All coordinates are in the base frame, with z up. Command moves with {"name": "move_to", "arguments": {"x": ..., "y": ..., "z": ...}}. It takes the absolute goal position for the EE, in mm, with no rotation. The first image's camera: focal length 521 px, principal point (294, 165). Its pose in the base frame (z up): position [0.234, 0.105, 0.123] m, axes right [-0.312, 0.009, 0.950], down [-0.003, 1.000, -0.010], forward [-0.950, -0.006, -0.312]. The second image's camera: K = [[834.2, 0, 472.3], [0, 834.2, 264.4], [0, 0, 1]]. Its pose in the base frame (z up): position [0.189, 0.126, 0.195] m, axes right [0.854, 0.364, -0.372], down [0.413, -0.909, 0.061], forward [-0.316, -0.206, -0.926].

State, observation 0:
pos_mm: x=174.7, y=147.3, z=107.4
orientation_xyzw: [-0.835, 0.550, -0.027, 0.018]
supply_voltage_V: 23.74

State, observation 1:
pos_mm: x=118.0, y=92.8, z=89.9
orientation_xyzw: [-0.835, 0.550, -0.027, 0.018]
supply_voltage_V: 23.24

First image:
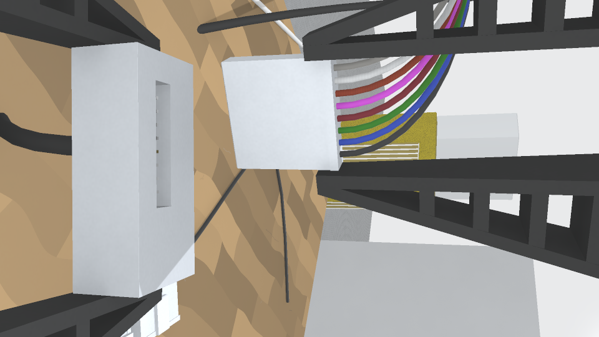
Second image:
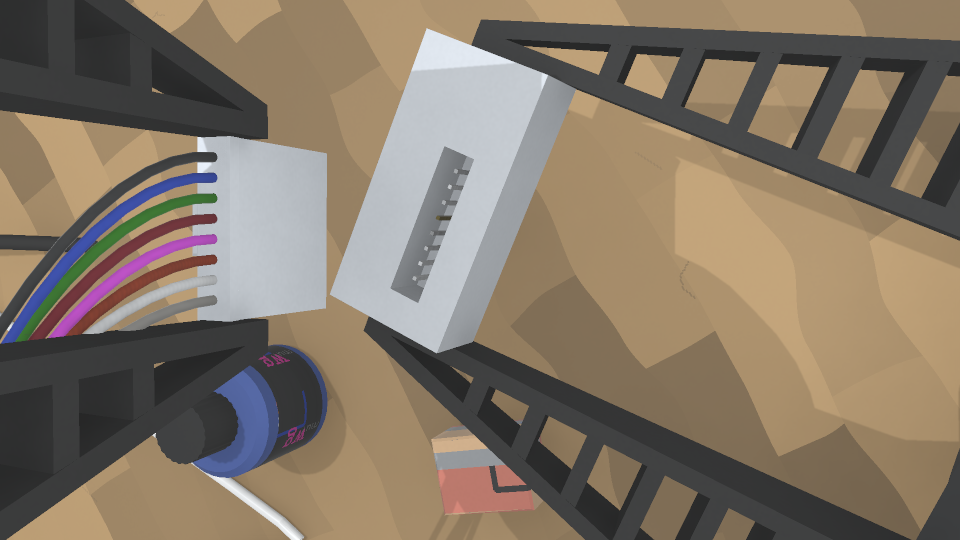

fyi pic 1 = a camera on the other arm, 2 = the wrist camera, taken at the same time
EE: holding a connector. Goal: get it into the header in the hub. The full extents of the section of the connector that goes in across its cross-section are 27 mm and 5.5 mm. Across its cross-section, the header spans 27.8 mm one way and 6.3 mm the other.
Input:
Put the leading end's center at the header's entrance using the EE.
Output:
{"name": "move_to", "arguments": {"x": 134.6, "y": 100.8, "z": 80.6}}

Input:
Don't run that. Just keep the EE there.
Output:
{"name": "move_to", "arguments": {"x": 118.0, "y": 92.8, "z": 89.9}}
